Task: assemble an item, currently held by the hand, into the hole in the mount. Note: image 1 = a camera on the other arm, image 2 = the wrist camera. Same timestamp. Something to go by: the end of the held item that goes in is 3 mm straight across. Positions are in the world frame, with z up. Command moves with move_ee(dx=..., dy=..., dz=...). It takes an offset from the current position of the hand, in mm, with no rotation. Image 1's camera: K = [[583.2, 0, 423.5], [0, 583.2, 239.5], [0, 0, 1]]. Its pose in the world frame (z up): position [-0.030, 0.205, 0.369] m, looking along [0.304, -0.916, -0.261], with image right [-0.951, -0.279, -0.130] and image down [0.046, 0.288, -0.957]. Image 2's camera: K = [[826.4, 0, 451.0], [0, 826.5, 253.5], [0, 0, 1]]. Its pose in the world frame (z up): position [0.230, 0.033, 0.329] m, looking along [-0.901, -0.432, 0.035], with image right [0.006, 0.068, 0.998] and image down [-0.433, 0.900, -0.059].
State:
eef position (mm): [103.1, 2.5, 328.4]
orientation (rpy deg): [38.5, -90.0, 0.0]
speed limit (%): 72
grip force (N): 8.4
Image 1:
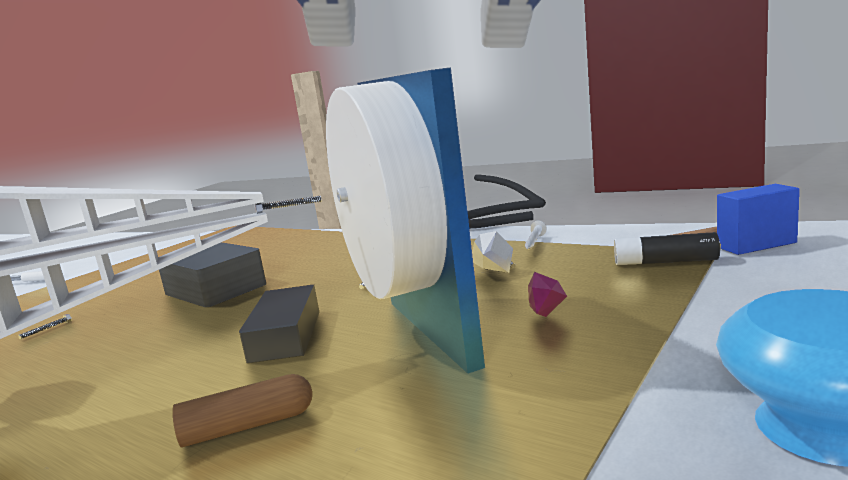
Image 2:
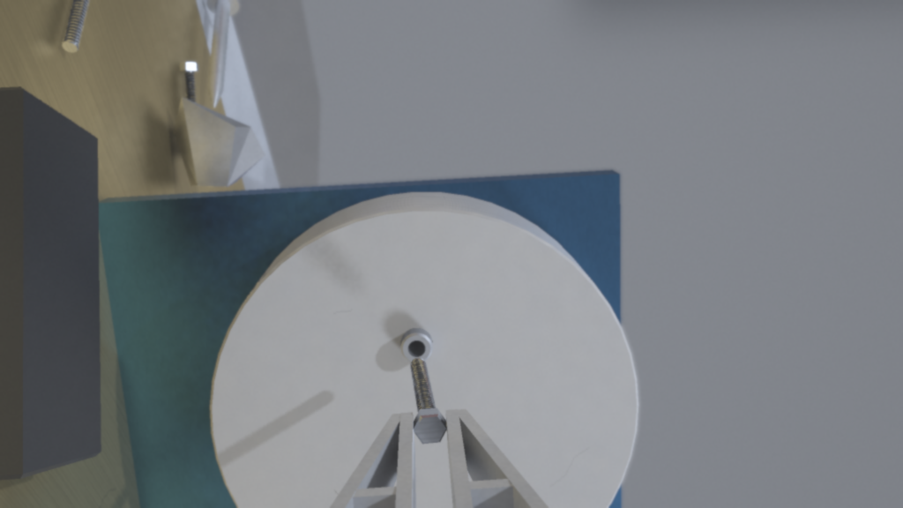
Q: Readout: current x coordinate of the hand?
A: 103.1 mm
